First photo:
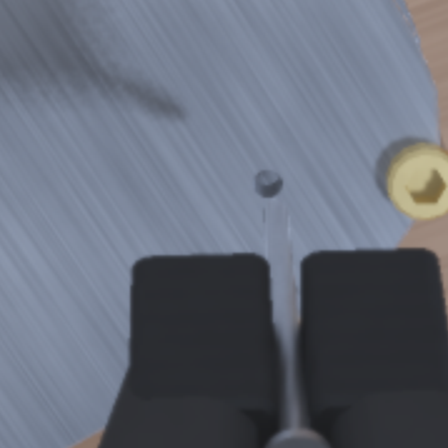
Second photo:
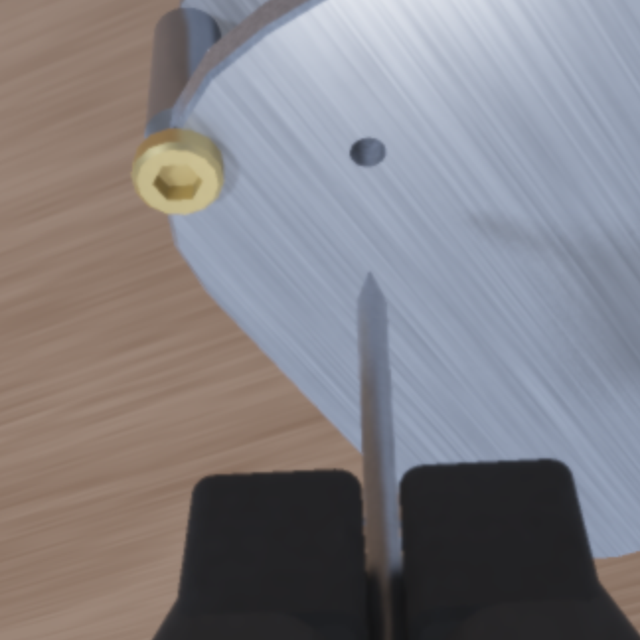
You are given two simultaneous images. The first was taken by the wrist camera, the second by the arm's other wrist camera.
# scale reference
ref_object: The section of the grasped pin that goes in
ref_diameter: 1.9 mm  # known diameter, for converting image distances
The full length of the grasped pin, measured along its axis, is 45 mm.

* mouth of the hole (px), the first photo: (267, 183)
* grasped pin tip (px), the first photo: (274, 199)
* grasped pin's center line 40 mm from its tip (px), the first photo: (295, 433)
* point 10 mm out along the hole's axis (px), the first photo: (271, 228)
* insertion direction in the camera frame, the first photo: [0.02, -0.28, 0.96]
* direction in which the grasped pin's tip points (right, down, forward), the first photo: [0.02, -0.28, 0.96]
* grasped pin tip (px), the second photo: (369, 273)
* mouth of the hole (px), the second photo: (368, 152)
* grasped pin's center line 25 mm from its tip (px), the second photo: (385, 578)
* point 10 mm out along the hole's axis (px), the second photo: (373, 250)
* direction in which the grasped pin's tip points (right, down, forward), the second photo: [0.03, -0.73, 0.68]
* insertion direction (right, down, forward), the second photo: [0.03, -0.73, 0.68]
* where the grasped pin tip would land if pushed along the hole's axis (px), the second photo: (365, 179)
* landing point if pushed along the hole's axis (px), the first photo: (270, 158)
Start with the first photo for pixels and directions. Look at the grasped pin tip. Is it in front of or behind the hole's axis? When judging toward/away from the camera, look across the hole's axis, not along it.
in front
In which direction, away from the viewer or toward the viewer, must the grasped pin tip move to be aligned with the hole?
away
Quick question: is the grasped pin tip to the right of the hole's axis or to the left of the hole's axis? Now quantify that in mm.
right, 0.4 mm
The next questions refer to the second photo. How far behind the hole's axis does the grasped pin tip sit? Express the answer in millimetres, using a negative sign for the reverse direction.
2.2
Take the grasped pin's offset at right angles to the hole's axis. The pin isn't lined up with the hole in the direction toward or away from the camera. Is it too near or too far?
Too far
